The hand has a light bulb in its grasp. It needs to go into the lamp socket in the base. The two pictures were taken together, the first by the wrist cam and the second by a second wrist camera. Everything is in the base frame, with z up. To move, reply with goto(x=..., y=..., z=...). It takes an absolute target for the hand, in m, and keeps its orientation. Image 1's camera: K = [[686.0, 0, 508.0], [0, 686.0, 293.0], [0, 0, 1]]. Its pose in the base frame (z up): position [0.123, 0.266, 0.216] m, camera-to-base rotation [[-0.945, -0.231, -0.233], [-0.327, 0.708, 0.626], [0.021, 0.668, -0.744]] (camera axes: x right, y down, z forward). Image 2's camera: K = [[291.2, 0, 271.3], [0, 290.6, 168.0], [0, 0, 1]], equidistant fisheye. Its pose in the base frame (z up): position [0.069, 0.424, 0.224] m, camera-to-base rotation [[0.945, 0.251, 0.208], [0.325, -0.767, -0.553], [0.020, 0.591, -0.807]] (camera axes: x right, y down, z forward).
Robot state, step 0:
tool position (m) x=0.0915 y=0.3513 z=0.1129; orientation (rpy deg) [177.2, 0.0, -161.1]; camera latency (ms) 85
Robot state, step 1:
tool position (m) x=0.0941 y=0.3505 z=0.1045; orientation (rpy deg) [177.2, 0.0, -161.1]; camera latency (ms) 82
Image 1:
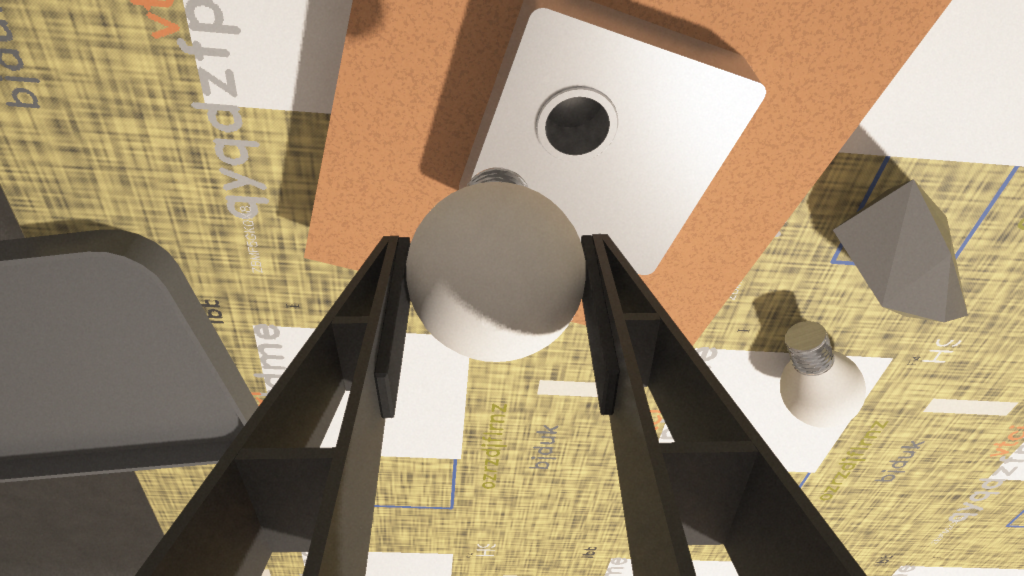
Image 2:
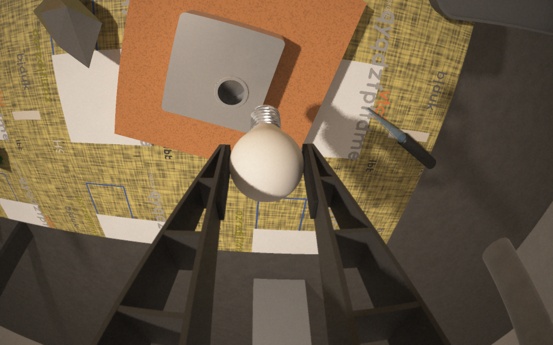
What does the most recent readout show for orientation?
[177.2, 0.0, -161.1]
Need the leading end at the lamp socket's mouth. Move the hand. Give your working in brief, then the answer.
Now at x=0.0941 y=0.3505 z=0.1045
Move by x=-0.0220 y=-0.0071 z=-0.0365
x: 0.0941 - 0.0220 = 0.0721
y: 0.3505 - 0.0071 = 0.3434
z: 0.1045 - 0.0365 = 0.0680
Final answer: goto(x=0.0721, y=0.3434, z=0.0680)
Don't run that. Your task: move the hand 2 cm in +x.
goto(x=0.1141, y=0.3505, z=0.1045)
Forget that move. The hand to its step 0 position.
goto(x=0.0915, y=0.3513, z=0.1129)
